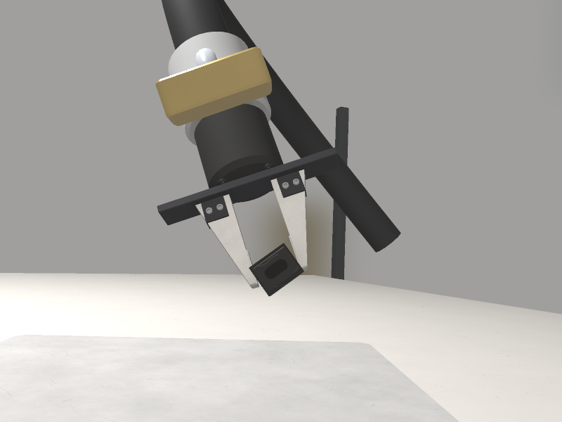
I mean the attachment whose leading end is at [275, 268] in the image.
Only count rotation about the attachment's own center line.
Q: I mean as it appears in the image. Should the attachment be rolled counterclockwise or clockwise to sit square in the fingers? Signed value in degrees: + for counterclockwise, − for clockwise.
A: -17

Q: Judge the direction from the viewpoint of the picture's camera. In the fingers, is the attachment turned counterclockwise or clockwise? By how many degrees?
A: Counterclockwise, 17°
